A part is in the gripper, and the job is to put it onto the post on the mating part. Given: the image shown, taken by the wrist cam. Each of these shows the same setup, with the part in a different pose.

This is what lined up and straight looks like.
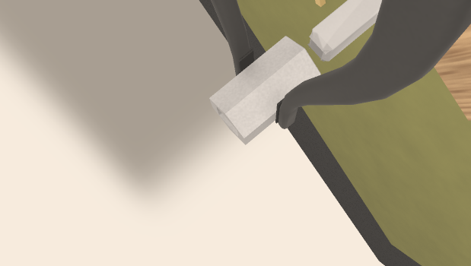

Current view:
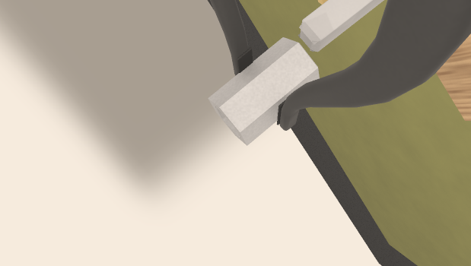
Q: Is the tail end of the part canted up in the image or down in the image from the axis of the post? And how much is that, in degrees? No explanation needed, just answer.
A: down, 1°
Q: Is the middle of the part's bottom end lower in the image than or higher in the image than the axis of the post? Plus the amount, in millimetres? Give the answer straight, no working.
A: lower, 5 mm
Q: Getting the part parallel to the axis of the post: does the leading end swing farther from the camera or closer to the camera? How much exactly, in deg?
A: closer, 1°
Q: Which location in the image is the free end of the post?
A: (305, 39)
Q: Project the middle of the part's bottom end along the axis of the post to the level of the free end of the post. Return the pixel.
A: (320, 46)
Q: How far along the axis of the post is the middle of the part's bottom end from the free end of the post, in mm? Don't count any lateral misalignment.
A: 7 mm

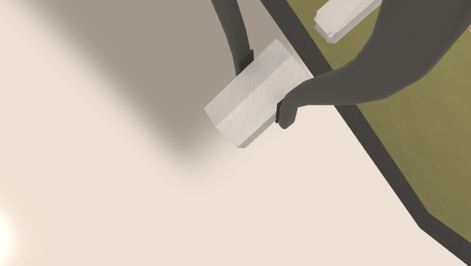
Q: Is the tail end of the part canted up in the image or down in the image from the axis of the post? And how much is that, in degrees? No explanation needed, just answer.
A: down, 2°
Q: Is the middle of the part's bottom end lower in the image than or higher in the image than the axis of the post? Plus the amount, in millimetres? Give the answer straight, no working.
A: lower, 2 mm
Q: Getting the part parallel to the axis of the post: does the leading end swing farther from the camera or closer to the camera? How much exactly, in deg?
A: farther, 10°
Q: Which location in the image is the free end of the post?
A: (321, 31)
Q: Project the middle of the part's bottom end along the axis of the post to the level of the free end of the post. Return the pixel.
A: (327, 35)
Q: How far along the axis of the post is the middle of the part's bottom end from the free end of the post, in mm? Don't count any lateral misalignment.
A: 12 mm

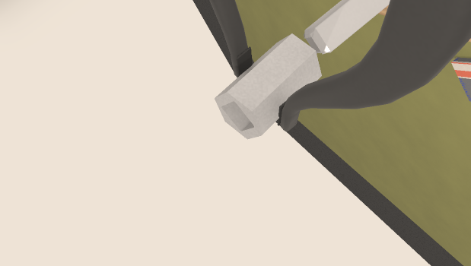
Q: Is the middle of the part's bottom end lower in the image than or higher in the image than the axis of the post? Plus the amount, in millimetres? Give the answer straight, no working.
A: lower, 1 mm
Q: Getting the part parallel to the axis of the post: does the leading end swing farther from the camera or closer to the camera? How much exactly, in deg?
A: closer, 19°
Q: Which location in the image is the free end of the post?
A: (312, 44)
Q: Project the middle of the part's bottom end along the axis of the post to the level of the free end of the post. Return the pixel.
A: (313, 47)
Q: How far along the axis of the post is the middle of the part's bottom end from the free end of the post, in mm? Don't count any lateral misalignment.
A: 6 mm

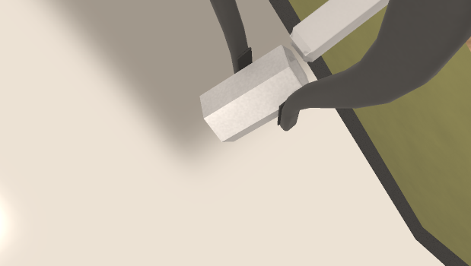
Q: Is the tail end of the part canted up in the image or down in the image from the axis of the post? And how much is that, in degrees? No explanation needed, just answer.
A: up, 6°
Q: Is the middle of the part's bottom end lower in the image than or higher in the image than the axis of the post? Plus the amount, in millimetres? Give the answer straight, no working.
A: lower, 5 mm
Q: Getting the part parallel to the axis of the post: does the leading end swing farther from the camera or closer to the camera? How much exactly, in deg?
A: farther, 21°
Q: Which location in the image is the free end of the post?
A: (297, 49)
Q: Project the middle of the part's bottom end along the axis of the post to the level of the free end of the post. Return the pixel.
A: (306, 64)
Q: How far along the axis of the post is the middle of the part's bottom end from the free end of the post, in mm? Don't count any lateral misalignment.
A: 3 mm

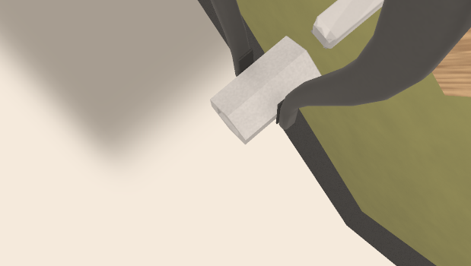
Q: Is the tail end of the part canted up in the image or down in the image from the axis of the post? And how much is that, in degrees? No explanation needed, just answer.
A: down, 1°
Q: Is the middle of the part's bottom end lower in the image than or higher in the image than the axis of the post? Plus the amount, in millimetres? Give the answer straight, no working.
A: lower, 2 mm
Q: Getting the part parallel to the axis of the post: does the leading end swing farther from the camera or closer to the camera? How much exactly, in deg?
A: 0°
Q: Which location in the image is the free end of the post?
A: (319, 36)
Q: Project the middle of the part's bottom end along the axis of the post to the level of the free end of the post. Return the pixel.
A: (324, 41)
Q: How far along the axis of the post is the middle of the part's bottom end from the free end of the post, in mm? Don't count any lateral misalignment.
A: 10 mm

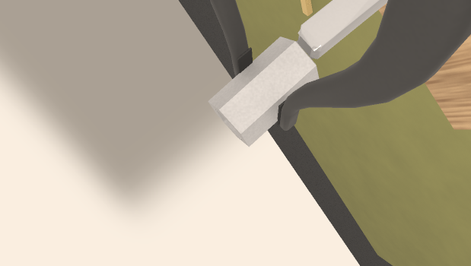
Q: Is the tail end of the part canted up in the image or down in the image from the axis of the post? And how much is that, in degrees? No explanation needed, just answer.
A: down, 3°
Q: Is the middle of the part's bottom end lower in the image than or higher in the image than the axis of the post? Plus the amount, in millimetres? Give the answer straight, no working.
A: lower, 2 mm
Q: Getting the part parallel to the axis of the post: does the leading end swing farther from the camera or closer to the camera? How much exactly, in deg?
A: farther, 3°
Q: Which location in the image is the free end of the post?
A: (304, 46)
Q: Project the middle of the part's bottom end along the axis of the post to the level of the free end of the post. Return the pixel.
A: (307, 54)
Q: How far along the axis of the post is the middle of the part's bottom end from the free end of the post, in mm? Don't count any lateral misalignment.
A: 3 mm
